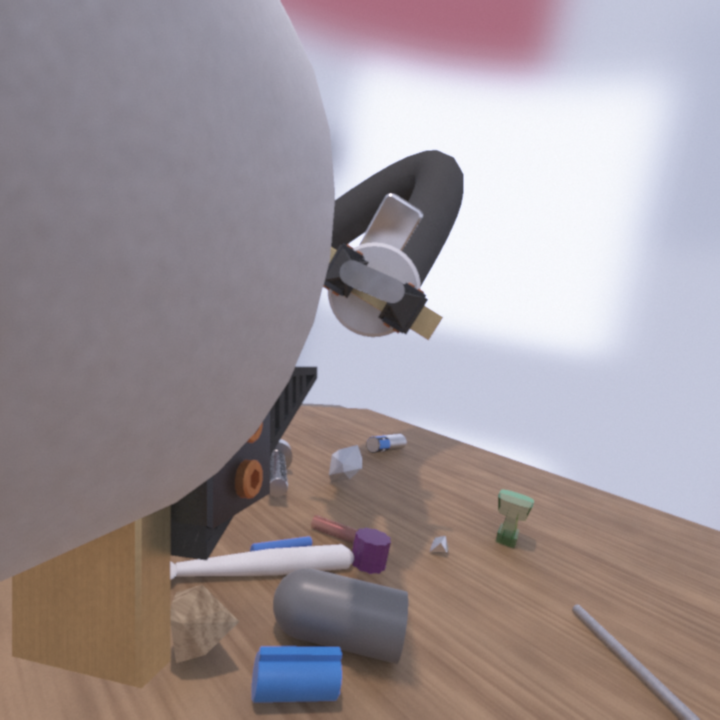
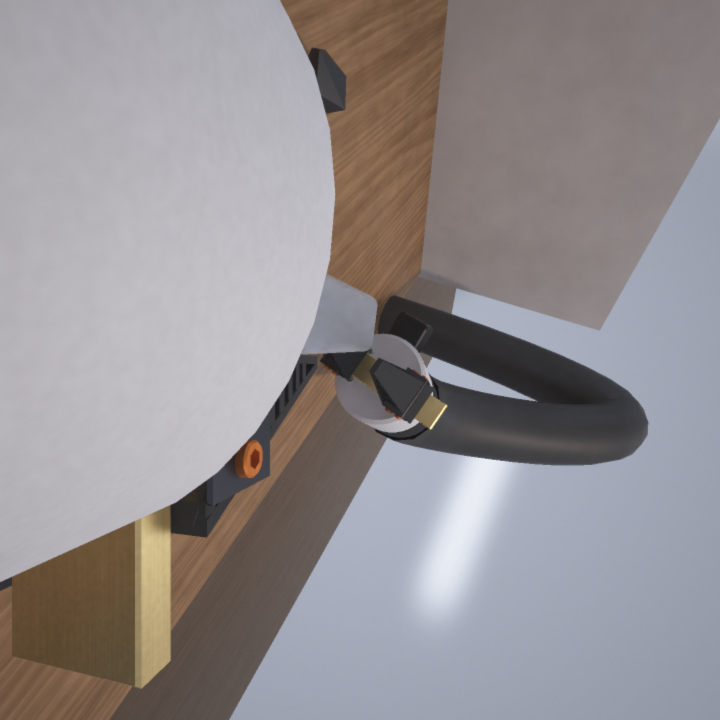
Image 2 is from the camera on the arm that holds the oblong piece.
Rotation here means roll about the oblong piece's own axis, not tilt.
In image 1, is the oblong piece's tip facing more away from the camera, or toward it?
Toward
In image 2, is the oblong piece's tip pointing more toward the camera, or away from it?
Away
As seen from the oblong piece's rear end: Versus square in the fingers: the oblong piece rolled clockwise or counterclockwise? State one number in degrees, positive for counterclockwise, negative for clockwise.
-8
